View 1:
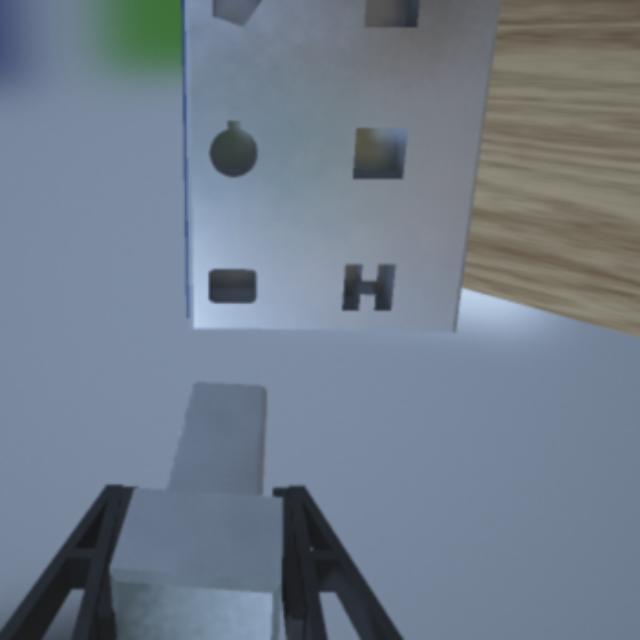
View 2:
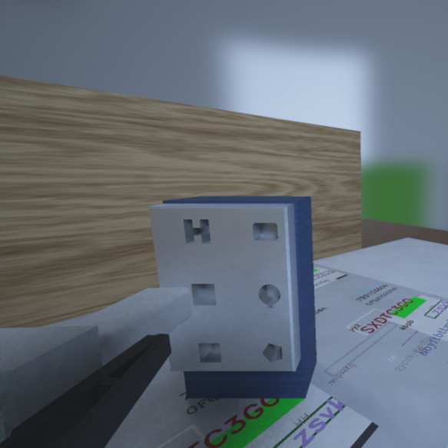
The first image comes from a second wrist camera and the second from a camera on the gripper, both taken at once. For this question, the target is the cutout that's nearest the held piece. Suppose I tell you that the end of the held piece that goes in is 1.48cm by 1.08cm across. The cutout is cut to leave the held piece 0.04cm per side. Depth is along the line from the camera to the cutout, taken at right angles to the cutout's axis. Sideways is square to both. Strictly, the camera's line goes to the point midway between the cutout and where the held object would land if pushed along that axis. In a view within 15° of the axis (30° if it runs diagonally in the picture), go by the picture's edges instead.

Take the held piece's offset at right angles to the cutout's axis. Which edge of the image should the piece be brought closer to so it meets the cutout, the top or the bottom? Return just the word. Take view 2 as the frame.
top
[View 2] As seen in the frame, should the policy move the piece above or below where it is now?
Above
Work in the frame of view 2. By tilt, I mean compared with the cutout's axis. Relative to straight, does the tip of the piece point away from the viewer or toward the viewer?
away
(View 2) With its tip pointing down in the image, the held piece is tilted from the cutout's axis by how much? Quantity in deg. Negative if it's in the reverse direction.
1
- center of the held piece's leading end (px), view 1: (229, 406)
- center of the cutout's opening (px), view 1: (232, 286)
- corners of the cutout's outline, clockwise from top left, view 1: (208, 268), (257, 269), (256, 303), (208, 303)
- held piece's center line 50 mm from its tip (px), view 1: (197, 623)
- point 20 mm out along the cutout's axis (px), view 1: (231, 309)
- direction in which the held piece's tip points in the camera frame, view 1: [0.10, -0.39, 0.91]
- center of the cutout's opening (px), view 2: (265, 231)
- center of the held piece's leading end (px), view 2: (168, 302)
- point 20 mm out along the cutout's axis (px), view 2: (252, 238)
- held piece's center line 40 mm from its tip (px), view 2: (35, 383)
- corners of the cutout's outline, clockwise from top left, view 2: (252, 222), (277, 222), (278, 240), (253, 240)
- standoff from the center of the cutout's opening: 87.3 mm
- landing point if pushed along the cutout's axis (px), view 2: (266, 242)
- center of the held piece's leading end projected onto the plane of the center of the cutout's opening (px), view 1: (232, 265)
